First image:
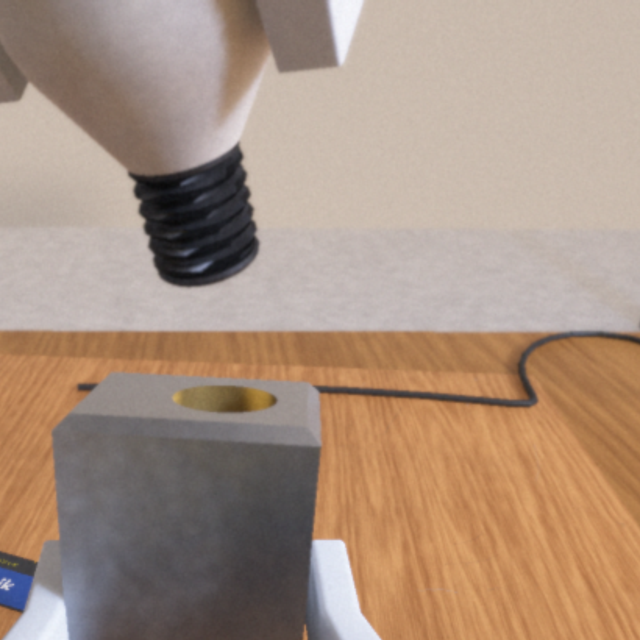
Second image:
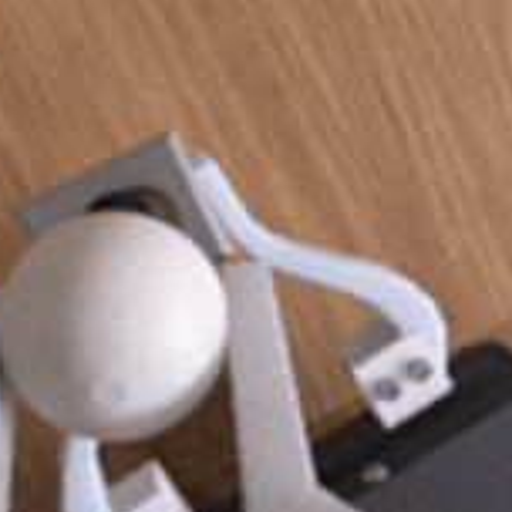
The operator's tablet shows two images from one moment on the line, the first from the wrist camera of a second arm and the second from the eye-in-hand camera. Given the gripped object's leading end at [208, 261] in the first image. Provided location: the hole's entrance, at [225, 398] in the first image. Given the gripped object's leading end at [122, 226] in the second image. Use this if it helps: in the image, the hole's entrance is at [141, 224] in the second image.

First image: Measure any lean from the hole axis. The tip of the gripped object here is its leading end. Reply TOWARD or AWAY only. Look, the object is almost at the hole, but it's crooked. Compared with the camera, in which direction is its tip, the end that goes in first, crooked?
AWAY
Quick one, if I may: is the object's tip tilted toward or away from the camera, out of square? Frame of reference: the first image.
Away
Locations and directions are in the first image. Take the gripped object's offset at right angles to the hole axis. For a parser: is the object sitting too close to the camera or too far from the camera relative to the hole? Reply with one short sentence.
It is too far from the camera.
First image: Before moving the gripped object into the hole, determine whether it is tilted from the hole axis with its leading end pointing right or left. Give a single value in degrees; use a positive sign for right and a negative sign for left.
14
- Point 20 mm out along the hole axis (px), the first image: [230, 241]
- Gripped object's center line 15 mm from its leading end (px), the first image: [179, 138]
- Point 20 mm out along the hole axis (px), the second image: [140, 224]
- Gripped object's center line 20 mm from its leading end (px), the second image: [117, 283]
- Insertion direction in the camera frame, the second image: [-0.01, -0.05, 1.00]
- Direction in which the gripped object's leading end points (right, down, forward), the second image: [0.00, -0.47, 0.88]
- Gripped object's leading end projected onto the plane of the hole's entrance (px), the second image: [125, 226]
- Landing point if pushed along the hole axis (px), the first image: [205, 395]
